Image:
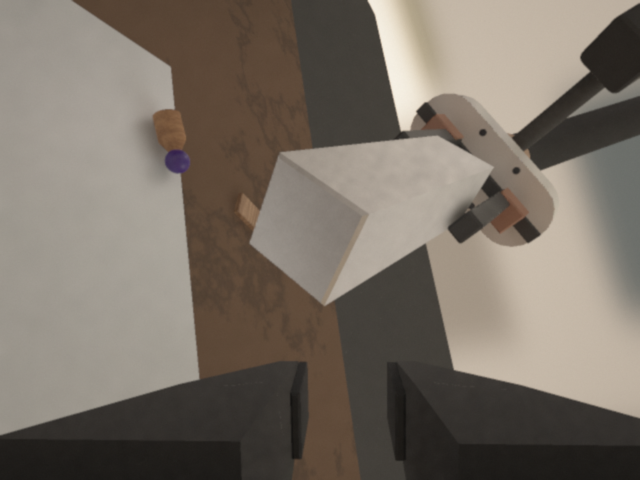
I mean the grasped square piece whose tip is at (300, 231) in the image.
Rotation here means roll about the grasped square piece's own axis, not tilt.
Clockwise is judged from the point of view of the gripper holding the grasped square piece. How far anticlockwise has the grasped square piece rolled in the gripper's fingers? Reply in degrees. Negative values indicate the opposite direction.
-19

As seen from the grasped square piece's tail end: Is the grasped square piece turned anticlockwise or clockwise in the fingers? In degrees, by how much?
Clockwise, 19 degrees

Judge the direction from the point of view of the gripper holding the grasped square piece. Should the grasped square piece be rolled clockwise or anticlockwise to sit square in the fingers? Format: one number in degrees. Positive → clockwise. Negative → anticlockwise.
-19

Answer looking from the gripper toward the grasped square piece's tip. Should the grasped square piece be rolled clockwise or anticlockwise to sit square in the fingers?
Anticlockwise
